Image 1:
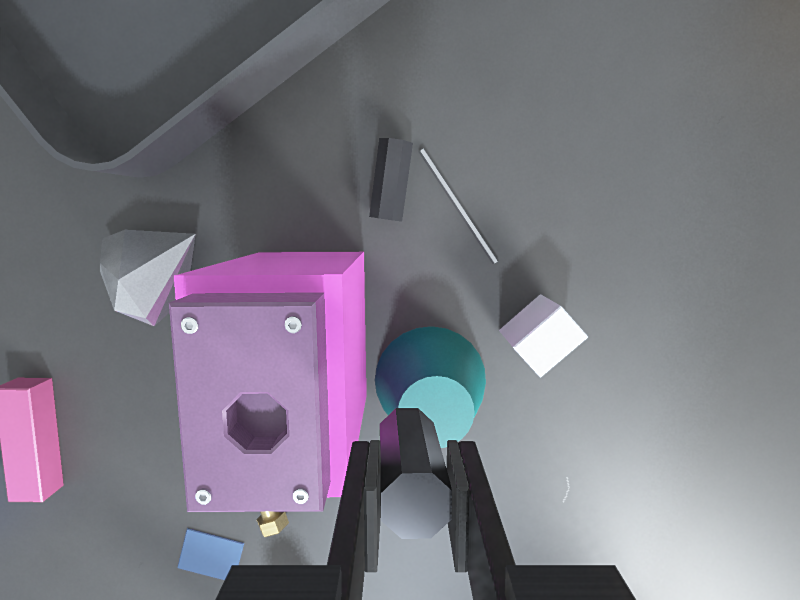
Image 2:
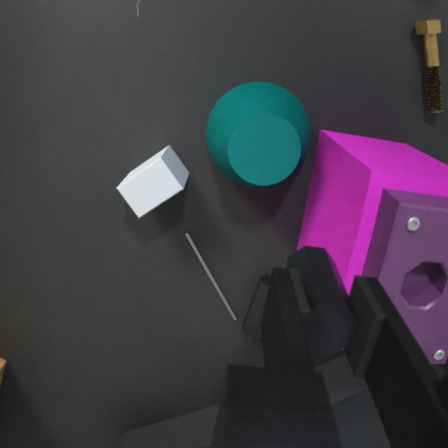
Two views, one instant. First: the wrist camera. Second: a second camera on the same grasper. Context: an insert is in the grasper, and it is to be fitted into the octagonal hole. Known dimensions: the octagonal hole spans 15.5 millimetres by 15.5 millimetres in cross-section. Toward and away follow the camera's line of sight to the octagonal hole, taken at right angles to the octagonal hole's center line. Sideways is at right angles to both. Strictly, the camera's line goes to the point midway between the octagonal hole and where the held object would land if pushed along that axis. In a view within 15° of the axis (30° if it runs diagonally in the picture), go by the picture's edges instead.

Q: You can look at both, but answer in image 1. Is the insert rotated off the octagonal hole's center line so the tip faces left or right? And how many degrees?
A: 3° left
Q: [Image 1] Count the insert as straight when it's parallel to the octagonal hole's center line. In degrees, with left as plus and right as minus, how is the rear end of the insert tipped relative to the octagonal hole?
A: -3°
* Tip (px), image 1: [406, 433]
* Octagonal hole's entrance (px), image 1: [255, 423]
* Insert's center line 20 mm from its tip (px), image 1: [412, 473]
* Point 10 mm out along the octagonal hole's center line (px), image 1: [243, 440]
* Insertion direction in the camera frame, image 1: [0.00, -0.17, 0.99]
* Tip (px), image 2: [309, 268]
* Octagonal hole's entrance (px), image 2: [425, 286]
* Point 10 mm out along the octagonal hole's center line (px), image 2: [438, 301]
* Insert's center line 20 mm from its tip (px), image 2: [319, 303]
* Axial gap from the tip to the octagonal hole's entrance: 0.5 mm
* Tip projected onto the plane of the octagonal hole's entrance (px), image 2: [309, 268]
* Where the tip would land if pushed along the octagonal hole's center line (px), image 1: [406, 432]
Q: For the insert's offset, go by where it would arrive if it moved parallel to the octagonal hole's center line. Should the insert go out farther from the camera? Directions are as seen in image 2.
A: Yes
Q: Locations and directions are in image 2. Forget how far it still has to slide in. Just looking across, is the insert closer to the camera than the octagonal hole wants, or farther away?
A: closer
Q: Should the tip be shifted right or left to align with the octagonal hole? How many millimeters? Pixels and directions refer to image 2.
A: 26.8 mm right
